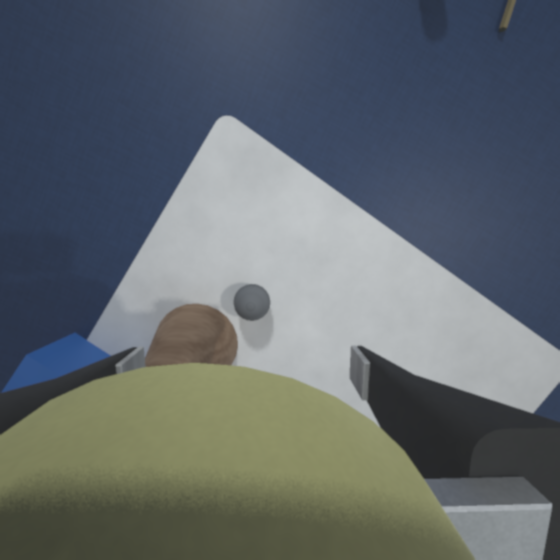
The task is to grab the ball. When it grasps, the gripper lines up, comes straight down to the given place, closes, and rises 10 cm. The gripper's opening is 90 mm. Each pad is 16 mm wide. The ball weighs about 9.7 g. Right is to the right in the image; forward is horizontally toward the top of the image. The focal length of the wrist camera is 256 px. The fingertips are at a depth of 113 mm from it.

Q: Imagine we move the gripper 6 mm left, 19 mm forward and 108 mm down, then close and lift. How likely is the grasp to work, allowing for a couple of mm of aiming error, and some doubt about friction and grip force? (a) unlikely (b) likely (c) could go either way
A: c
